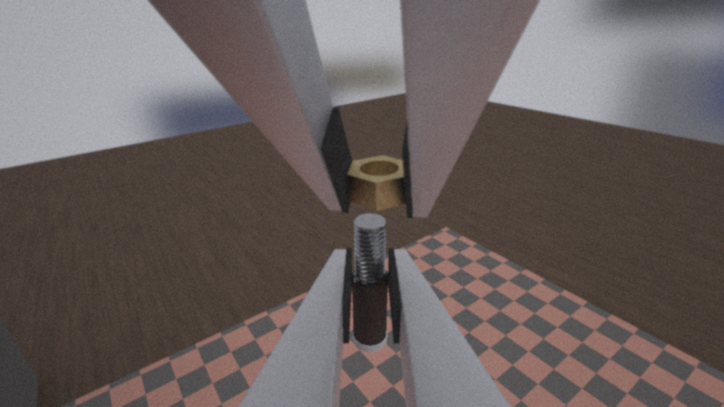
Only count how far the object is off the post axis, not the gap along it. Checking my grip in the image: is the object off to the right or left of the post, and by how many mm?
Right, 3 mm
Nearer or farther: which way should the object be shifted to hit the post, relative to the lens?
Farther
